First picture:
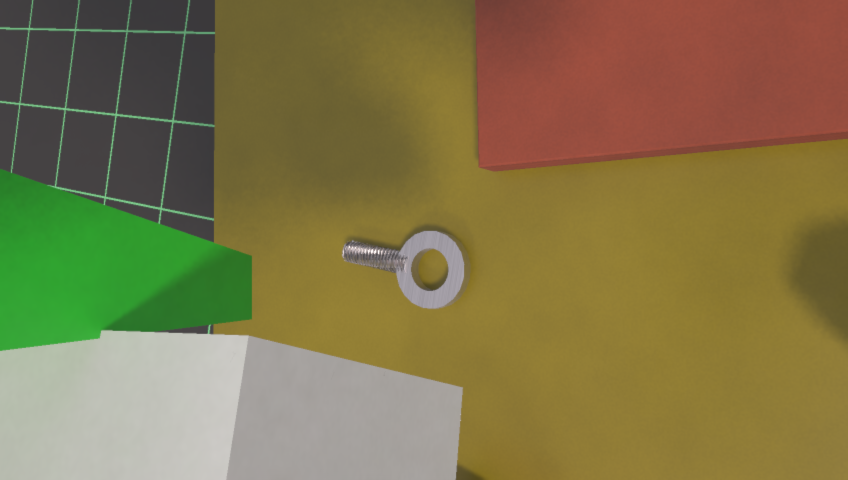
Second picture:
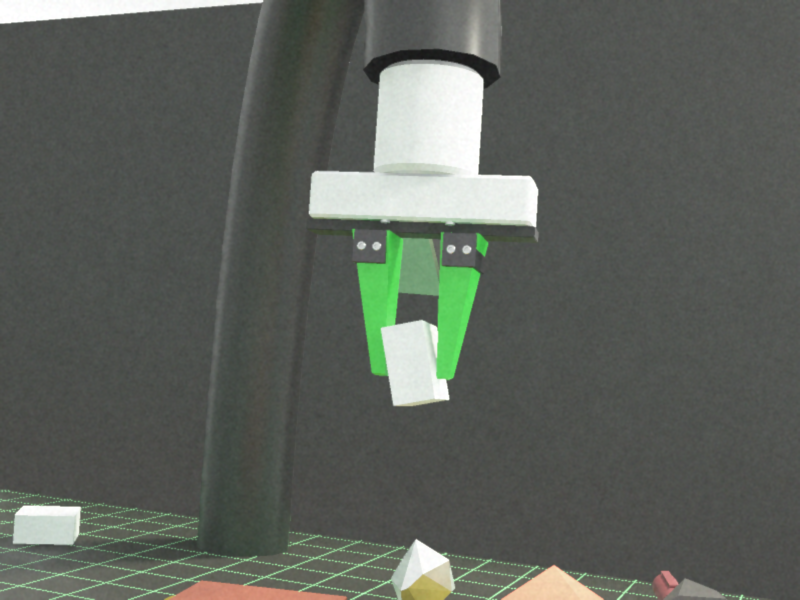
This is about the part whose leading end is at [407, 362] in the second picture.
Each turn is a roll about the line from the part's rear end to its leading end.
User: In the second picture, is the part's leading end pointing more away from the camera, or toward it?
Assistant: toward
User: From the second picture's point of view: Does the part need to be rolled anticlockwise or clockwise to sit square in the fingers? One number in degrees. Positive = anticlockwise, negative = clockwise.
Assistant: -13.7
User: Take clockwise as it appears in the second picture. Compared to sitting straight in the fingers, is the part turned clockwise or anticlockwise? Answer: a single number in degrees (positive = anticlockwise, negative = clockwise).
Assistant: 13.7
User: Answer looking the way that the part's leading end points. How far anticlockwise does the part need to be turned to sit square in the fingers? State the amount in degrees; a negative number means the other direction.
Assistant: 13.7
